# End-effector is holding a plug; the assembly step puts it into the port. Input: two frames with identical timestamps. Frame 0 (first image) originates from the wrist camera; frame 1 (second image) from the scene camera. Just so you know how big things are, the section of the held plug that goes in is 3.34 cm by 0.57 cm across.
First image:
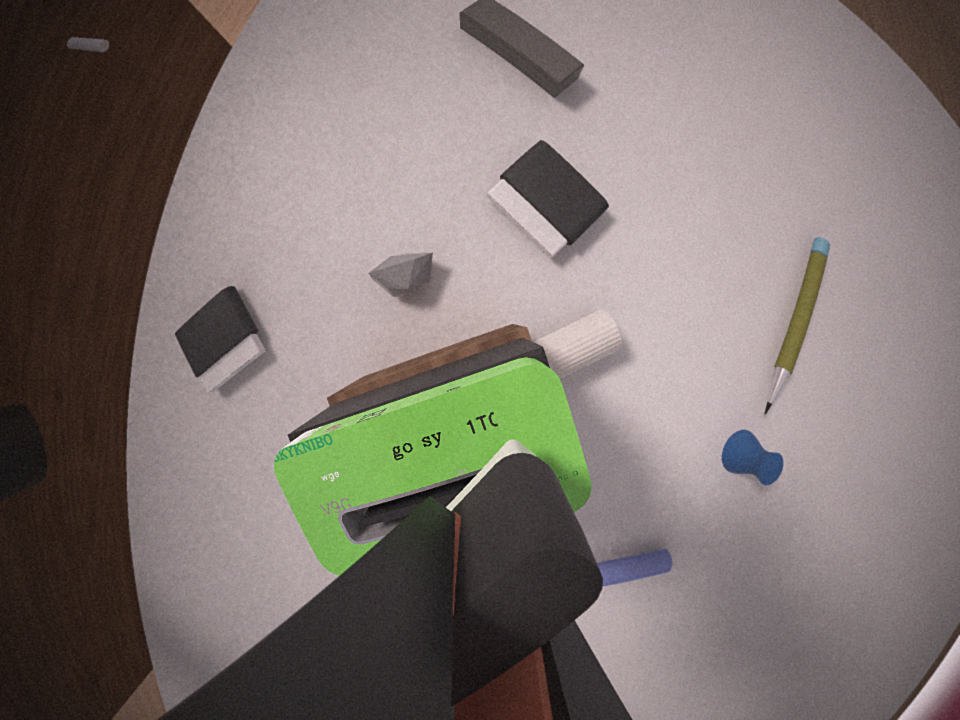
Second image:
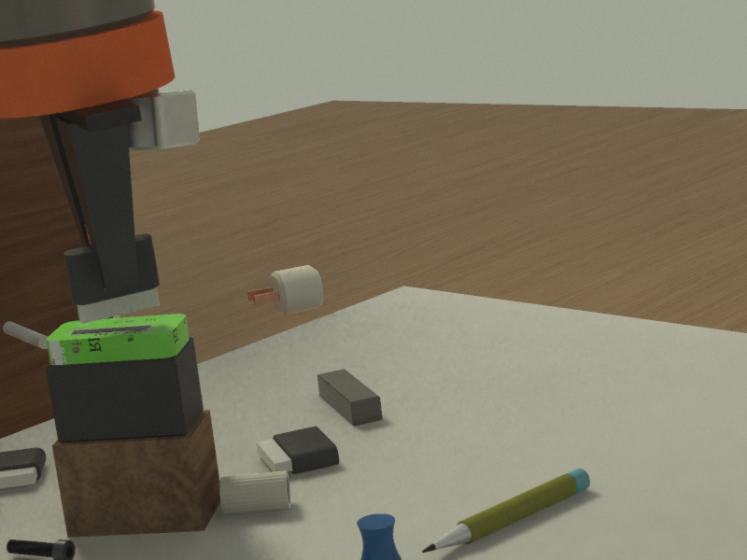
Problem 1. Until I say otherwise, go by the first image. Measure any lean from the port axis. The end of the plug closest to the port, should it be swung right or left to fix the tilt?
It should be swung right.
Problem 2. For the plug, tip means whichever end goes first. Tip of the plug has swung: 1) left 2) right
1
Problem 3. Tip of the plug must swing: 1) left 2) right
2
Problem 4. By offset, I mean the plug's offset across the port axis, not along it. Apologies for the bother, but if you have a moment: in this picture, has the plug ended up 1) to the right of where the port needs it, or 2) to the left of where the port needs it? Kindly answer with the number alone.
1
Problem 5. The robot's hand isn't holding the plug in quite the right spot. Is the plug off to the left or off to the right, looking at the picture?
It's off to the right.
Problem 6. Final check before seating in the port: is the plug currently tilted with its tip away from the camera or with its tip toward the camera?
It is tilted with its tip 3° toward the camera.
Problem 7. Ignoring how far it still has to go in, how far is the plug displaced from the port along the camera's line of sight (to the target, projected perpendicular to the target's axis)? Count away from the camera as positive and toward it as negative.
-1.9 mm
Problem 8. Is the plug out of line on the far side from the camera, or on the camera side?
On the camera side, 1.9 mm.
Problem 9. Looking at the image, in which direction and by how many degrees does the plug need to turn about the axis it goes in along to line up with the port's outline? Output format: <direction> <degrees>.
clockwise 31
